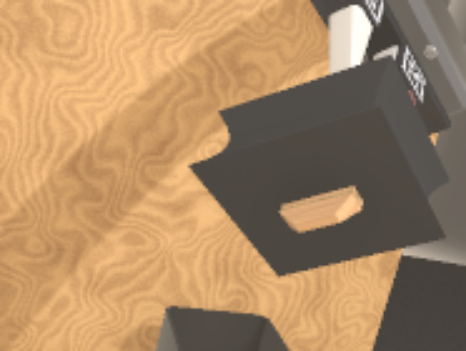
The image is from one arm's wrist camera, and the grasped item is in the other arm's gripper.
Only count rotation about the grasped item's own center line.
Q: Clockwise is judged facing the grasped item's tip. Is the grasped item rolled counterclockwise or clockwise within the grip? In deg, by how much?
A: 5 degrees clockwise
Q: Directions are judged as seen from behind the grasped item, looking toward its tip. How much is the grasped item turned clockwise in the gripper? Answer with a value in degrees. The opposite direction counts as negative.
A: -5
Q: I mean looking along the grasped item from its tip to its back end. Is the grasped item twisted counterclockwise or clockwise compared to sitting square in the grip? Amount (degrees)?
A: 5 degrees clockwise
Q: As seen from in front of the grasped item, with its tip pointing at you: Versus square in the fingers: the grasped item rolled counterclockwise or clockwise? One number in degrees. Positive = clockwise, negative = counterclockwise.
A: 5
